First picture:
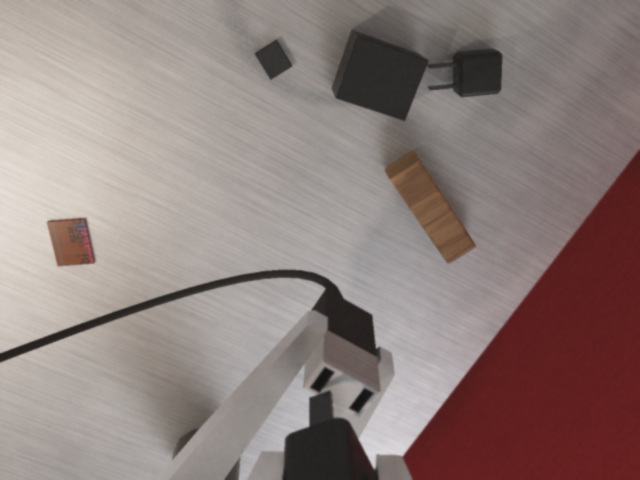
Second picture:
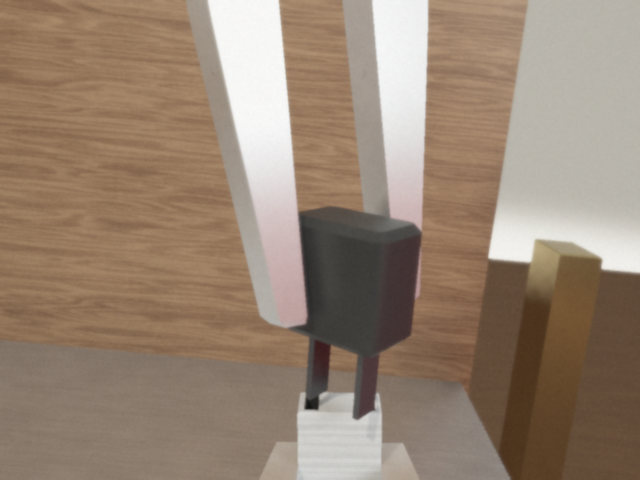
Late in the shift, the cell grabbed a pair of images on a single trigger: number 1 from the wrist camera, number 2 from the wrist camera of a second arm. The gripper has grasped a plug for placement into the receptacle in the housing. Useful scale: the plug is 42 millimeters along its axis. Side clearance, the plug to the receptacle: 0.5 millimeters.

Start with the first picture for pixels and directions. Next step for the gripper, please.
Tilt the plug's rear end 3° left and 4° closer to the camera, pivoting on its tip. Twist it 36° counterclockwise, as seen from its rear end. Shift the plug 3.4 mm right and 5.4 mm closer to the camera. Then guide it straight in.
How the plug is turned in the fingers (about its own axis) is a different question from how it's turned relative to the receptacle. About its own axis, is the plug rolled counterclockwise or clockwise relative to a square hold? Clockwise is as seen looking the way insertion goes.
Counterclockwise
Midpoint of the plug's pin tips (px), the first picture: [329, 411]
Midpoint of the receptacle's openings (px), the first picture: [341, 390]
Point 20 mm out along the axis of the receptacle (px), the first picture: [342, 437]
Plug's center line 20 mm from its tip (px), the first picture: [332, 465]
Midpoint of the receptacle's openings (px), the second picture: [339, 402]
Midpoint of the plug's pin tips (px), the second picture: [339, 405]
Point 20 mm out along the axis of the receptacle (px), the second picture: [339, 319]
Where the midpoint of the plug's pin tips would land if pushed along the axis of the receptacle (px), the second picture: [339, 415]
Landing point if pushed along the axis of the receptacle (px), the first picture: [329, 406]
